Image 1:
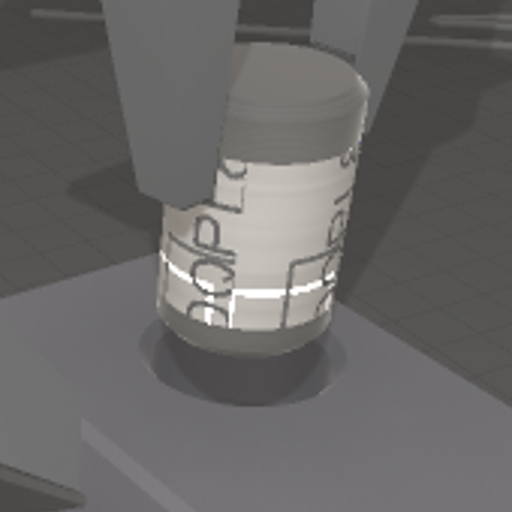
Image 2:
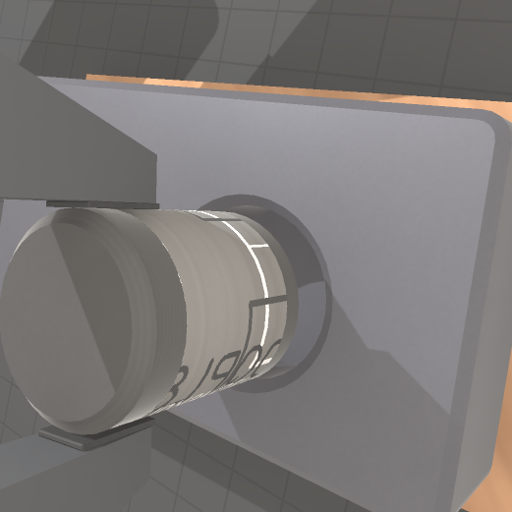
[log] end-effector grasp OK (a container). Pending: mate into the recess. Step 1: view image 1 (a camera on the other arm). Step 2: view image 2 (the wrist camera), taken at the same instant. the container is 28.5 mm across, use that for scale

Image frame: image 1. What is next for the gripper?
It's lined up and straight, so push it straight in.
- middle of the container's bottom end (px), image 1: (241, 319)
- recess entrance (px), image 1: (242, 351)
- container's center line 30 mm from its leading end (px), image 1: (264, 136)
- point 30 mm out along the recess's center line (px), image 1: (264, 174)
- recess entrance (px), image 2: (239, 291)
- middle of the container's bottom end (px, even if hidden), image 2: (228, 294)
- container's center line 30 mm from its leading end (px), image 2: (109, 312)
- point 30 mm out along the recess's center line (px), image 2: (130, 307)
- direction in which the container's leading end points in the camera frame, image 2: [0.64, 0.08, 0.76]
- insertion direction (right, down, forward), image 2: [0.64, 0.08, 0.76]
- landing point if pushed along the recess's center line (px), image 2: (244, 292)
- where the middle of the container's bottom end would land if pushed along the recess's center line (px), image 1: (237, 348)
